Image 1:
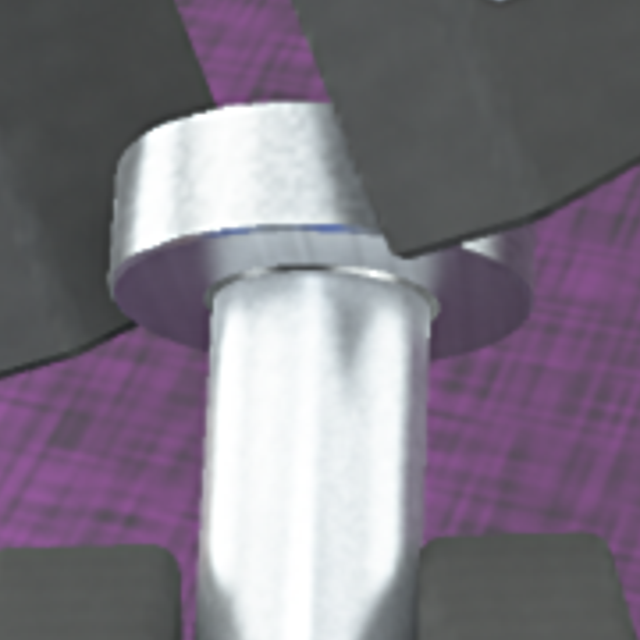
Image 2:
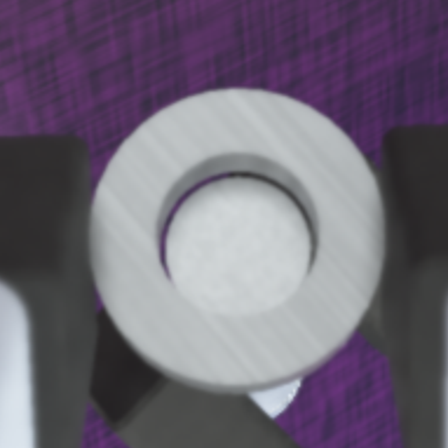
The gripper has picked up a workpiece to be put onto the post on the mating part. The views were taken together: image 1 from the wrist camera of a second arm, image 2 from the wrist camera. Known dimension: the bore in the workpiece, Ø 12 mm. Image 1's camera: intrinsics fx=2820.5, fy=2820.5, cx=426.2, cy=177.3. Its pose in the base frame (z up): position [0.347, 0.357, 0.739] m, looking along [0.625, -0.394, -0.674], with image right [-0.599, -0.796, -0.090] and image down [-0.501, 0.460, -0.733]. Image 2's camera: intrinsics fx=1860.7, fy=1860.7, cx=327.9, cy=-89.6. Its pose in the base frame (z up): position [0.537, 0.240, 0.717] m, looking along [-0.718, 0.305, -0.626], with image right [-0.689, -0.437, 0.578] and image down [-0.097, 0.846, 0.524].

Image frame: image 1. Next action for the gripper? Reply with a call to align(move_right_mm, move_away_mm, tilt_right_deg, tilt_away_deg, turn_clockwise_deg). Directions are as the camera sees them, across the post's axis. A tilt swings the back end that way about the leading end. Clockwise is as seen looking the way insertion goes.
align(0.0, 0.0, 0, 0, 0)
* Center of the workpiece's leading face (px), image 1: (321, 304)
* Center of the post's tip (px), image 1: (321, 307)
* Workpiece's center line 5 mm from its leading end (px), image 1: (325, 212)
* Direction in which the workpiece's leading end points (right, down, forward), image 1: [-0.03, 0.93, -0.37]
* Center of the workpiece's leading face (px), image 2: (238, 248)
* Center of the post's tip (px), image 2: (238, 248)
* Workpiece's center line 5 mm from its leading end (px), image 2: (237, 236)
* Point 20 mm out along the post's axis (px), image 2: (236, 196)
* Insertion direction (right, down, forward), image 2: [-0.04, 0.34, 0.94]
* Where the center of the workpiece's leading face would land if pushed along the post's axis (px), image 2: (238, 248)
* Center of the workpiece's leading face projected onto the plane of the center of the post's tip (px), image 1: (321, 307)
